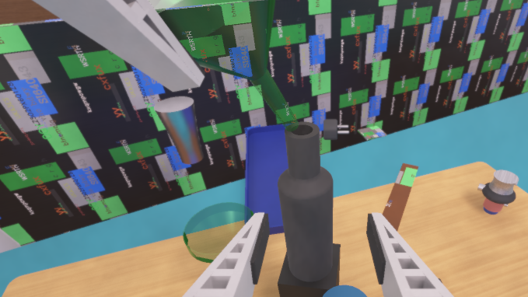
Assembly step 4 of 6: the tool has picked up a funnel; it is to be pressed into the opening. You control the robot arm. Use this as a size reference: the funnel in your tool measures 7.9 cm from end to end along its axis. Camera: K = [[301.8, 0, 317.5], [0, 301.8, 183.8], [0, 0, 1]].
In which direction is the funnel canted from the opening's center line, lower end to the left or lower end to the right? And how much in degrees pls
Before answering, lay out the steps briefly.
Lower end at (292, 126)
50 mm back along its center line: (238, 43)
If it were straight, that would be at (283, 18)
The difference has a component of 44.9 px to the left
At about 2.49 px/mm, that's 44.9 / 2.49 = 18.0 mm
Its rear end leans asin(18.0 / 50) = 21° that way, so its lower end points to the right
Answer: right, 21°
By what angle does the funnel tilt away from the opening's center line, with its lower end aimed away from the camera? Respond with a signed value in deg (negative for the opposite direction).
17
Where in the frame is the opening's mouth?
(302, 129)
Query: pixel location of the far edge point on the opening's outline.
(301, 124)
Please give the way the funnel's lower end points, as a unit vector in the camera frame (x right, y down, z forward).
[0.36, 0.49, 0.80]
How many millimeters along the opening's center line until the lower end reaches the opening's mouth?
2.0 mm
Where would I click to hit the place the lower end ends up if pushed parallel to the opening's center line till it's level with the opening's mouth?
(292, 129)
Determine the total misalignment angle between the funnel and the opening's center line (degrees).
27°
